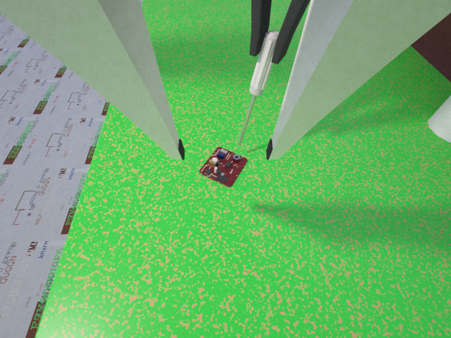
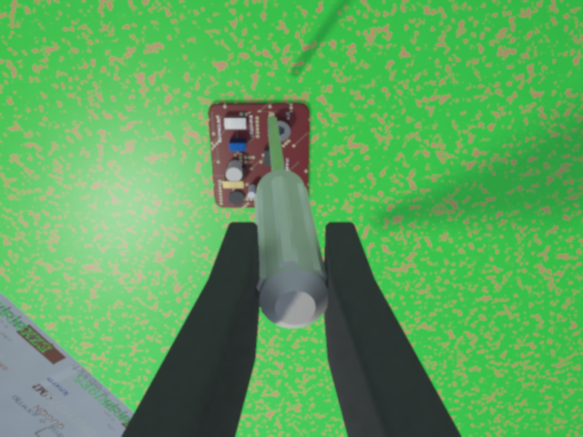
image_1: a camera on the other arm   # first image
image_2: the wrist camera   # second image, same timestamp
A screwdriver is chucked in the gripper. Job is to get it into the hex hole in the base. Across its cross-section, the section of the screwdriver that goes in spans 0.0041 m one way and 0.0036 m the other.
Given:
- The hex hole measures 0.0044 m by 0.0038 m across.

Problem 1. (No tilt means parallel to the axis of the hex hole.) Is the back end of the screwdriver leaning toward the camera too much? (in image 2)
Yes
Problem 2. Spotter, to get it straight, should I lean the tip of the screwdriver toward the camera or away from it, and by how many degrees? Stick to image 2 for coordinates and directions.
Toward the camera, 6°
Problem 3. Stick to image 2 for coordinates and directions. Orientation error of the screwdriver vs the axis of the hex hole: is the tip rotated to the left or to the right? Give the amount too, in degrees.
left, 3°
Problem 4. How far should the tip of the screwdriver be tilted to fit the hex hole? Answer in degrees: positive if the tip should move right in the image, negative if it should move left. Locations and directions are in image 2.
+3°
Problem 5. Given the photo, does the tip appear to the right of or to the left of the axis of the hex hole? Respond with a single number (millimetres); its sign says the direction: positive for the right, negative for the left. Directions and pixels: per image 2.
-3.3
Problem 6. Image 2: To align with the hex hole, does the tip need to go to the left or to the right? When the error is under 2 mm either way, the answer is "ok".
right
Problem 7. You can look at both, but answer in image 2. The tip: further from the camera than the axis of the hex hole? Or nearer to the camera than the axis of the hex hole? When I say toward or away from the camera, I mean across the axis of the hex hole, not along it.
nearer
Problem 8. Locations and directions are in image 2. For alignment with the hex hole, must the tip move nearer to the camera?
no
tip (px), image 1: (239, 144)
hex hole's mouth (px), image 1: (236, 156)
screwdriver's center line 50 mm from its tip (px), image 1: (249, 111)
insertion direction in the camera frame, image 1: [-0.09, 0.62, 0.78]
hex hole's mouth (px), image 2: (279, 131)
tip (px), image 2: (272, 120)
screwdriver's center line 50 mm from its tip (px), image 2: (277, 162)
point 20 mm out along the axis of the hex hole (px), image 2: (278, 150)
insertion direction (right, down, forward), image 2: [0.00, -0.51, 0.86]
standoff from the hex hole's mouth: 11.6 mm
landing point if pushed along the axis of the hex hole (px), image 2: (272, 109)
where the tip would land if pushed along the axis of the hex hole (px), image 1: (238, 151)
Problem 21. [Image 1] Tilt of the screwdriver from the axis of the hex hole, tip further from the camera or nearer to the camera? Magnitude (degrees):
nearer, 4°
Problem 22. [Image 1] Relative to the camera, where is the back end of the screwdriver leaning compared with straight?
Away from the camera
